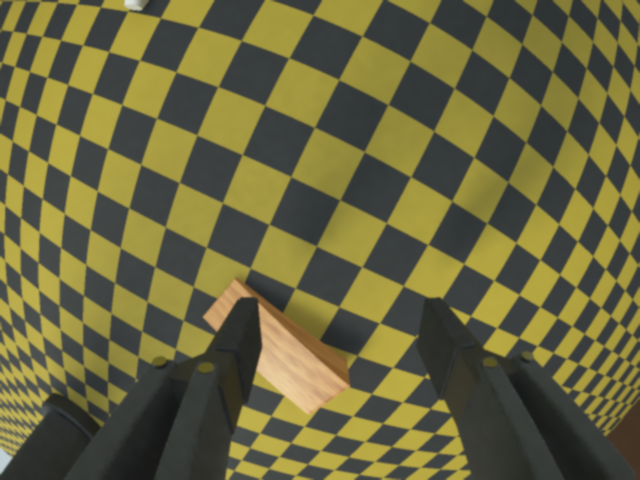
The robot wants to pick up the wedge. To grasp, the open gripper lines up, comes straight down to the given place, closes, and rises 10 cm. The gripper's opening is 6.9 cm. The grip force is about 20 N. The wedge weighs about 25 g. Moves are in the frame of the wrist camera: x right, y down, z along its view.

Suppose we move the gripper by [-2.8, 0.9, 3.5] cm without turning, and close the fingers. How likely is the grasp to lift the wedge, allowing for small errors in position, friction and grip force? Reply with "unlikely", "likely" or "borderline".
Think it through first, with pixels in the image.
Open fingertips: [224, 320] and [349, 324]
Their height above the table: 1.1 cm
Way in: clear.
The fingers overlap it by 0.5 cm from their tips.
They meet a corner or a slope.
That's too steep for friction to hold.
Answer: unlikely

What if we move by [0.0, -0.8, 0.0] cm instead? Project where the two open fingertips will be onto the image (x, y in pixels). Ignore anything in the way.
[260, 305] and [420, 305]

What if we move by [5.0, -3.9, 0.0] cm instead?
[379, 231] and [515, 234]

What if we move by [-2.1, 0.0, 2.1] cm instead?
[227, 310] and [365, 313]
